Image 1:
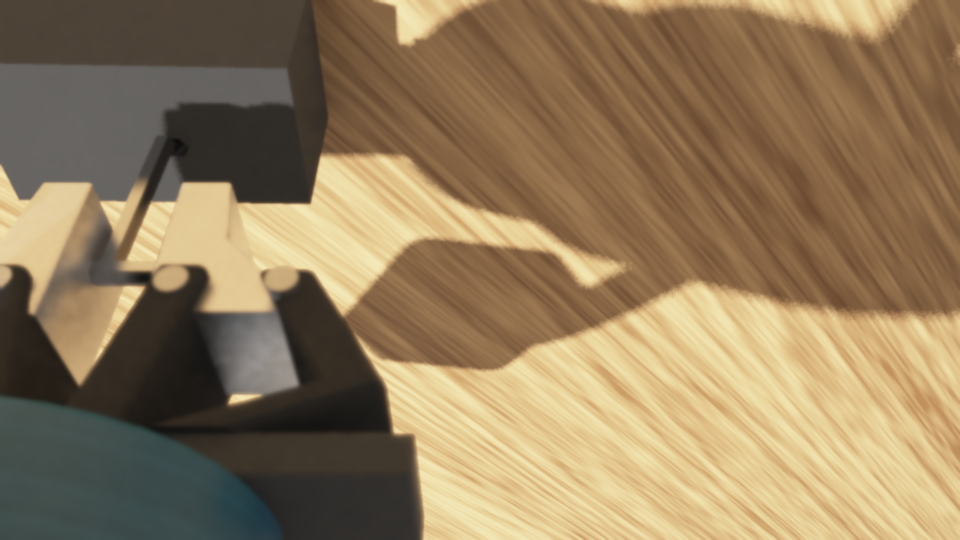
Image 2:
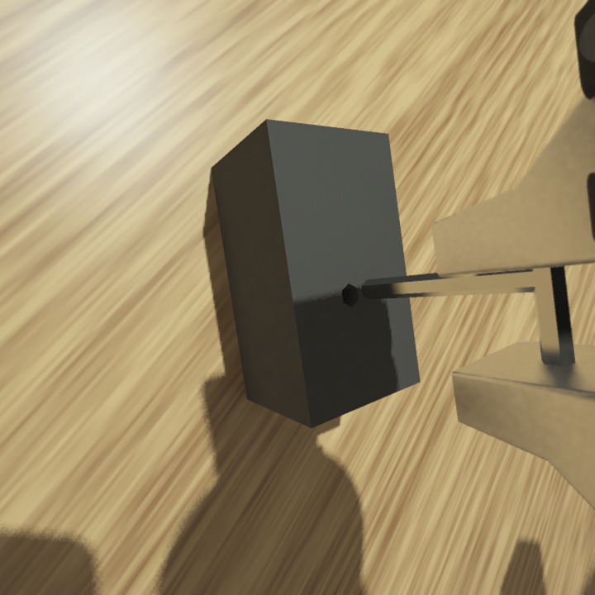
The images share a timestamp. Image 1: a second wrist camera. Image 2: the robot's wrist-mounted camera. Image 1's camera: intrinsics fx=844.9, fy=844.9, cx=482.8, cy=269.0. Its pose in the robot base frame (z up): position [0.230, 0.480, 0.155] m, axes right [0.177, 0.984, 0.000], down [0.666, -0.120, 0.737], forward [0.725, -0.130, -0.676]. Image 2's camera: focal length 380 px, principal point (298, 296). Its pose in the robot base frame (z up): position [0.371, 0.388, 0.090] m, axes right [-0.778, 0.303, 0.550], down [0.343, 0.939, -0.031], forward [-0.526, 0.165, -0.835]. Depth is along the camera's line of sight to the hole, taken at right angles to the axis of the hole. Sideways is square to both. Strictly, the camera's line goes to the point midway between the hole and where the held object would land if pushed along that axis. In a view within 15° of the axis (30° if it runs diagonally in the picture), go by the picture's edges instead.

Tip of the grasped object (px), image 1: (165, 142)
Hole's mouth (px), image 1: (175, 147)
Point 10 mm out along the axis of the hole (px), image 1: (162, 182)
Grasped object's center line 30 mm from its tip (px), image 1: (115, 255)
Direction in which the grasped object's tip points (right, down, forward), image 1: [0.00, -0.71, 0.70]
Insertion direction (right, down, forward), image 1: [0.00, -0.74, 0.68]
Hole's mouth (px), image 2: (350, 295)
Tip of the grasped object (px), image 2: (367, 289)
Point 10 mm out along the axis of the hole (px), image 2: (385, 293)
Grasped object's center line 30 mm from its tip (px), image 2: (516, 278)
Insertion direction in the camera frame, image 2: [-0.55, 0.03, 0.83]
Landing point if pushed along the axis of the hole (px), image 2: (360, 290)
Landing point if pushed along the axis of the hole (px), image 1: (168, 135)

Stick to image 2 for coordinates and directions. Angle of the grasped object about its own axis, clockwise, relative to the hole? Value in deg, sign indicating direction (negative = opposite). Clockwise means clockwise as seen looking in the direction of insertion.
-1.2

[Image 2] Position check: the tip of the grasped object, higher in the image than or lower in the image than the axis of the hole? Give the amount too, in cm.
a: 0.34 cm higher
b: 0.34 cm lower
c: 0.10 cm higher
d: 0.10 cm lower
c

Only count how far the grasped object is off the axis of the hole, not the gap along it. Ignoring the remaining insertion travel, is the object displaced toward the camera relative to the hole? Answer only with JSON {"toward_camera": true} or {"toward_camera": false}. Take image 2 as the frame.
{"toward_camera": false}

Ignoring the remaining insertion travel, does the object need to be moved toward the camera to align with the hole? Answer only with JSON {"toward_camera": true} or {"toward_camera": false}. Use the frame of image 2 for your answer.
{"toward_camera": true}

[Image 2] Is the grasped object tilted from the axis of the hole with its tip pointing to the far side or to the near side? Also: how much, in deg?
Near side, 2.0°

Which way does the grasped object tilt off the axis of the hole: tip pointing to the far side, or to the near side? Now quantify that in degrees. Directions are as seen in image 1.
Far side, 1.8°

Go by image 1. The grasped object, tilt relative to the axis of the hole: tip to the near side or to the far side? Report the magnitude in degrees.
Far side, 1.8°

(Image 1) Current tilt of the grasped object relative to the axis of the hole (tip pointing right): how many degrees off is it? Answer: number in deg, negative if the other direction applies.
1.0

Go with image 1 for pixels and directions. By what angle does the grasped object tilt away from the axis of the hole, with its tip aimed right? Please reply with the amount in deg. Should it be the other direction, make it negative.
1.0
